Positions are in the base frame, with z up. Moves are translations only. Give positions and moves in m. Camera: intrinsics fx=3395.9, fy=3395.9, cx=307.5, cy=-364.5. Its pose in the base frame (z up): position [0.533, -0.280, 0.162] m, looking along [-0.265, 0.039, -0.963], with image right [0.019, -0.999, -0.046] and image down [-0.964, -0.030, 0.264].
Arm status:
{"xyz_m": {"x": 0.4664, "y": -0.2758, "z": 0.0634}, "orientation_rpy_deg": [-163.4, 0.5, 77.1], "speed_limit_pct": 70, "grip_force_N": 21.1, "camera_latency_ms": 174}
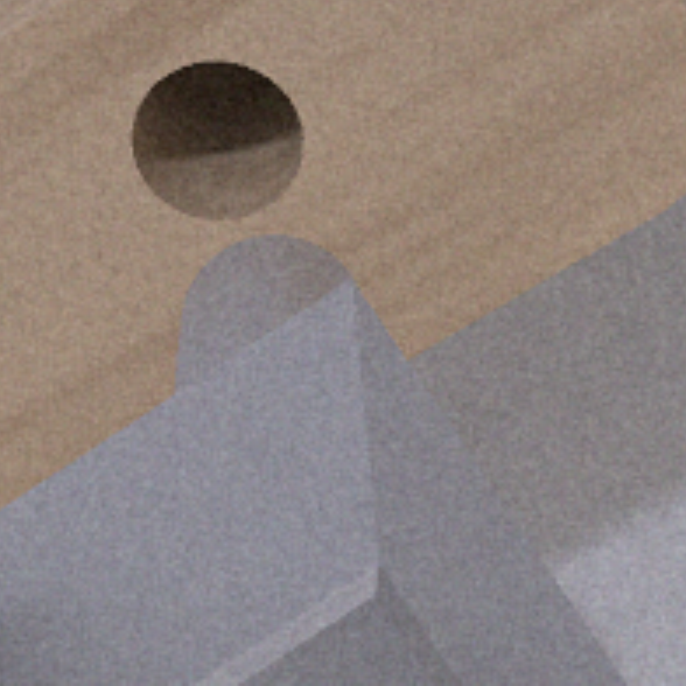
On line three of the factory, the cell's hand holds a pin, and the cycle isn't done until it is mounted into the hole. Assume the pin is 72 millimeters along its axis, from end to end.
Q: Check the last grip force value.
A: 21.1 N

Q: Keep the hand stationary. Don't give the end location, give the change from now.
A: {"x": 0.0000, "y": 0.0000, "z": 0.0000}
